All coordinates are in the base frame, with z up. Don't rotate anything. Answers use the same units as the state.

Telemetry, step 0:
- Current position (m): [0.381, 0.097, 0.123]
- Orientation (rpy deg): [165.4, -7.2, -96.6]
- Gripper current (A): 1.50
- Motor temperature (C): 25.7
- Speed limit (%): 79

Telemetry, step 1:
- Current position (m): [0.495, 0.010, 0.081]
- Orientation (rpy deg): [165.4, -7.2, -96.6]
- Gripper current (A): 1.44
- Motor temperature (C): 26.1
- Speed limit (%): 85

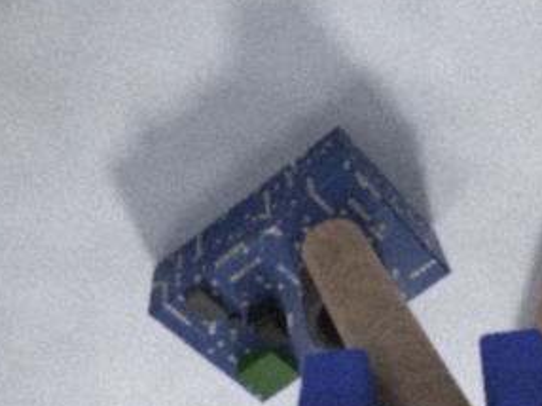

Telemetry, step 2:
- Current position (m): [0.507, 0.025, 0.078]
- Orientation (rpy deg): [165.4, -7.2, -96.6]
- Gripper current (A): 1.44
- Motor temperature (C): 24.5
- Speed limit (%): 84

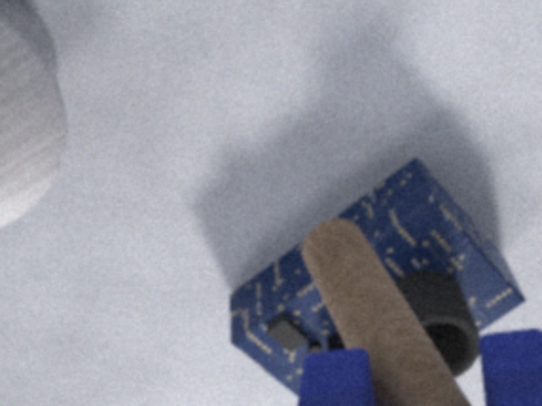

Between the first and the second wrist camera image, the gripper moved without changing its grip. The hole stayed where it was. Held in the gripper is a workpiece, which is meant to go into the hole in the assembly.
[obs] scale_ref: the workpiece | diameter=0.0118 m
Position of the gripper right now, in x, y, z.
[0.507, 0.025, 0.078]
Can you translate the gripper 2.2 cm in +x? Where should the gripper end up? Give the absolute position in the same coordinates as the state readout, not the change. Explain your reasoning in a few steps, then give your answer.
Now at [0.507, 0.025, 0.078]
Move by [0.022, 0.000, 0.000]
x: 0.507 + 0.022 = 0.529
y: 0.025 + 0.000 = 0.025
z: 0.078 + 0.000 = 0.078
Final answer: [0.529, 0.025, 0.078]
